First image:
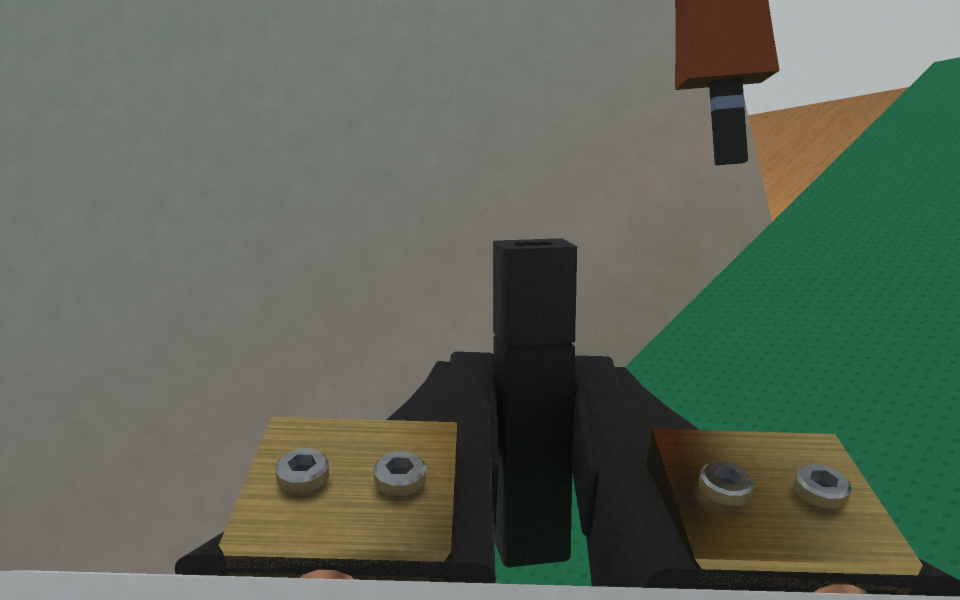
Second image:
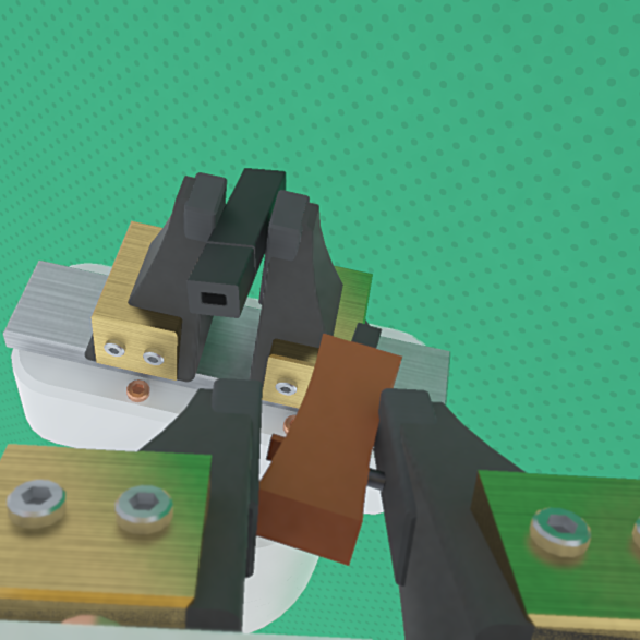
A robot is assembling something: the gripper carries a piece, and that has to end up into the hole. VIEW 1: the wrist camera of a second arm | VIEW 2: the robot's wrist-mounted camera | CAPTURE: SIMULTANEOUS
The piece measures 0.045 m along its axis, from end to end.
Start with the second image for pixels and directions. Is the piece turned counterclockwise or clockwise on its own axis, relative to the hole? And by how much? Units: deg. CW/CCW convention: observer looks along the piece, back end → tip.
Clockwise, 9°
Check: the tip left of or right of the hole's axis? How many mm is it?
Right, 24.2 mm
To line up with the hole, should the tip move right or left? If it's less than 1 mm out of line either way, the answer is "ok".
Left
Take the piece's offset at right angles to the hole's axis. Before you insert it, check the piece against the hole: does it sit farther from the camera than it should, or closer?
Closer
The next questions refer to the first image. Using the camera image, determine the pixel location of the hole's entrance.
[534, 243]
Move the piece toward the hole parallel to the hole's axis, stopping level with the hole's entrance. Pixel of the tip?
[726, 231]
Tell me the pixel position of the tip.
[731, 163]
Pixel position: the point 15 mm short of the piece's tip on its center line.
[722, 41]
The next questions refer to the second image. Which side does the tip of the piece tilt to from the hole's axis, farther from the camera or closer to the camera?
Farther
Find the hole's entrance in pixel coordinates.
[213, 299]
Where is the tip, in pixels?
[368, 330]
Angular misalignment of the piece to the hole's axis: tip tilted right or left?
Right
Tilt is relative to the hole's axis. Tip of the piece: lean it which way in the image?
Left
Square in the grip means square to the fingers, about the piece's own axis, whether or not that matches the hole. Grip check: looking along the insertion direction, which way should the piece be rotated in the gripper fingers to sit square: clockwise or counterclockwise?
Counterclockwise
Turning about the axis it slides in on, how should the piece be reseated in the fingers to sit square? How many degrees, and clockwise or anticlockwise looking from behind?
7 degrees anticlockwise
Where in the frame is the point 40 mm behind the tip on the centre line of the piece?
[312, 498]
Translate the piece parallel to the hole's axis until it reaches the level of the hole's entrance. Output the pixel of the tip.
[375, 296]
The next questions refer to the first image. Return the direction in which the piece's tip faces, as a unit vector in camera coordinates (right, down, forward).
[0.08, 1.00, 0.04]
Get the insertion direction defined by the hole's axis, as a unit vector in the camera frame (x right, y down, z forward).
[0.01, 0.97, 0.22]
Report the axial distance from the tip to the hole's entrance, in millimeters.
8.5 mm
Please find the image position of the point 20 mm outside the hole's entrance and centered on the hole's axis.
[535, 63]
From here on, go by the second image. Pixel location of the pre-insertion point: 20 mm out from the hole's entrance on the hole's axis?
[177, 380]
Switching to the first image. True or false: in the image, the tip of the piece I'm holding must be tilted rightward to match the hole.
False
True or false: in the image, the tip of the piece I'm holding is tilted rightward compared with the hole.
True
